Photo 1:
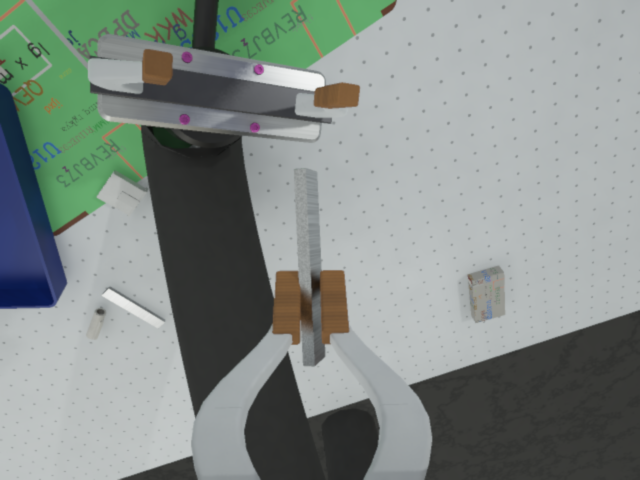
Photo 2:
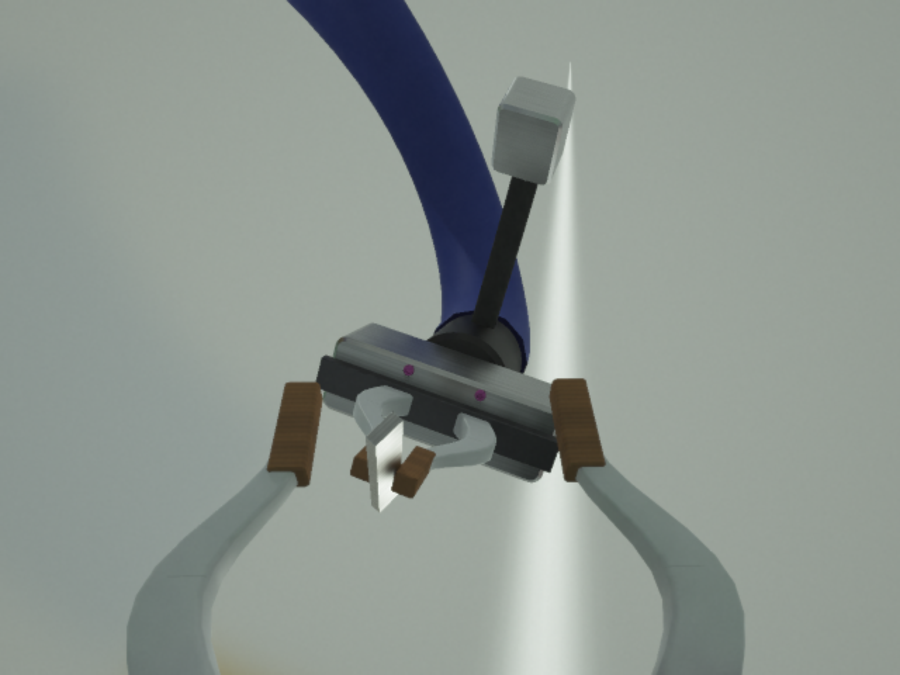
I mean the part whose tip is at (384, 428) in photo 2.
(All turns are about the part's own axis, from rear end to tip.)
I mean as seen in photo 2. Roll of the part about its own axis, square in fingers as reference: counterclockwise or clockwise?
clockwise
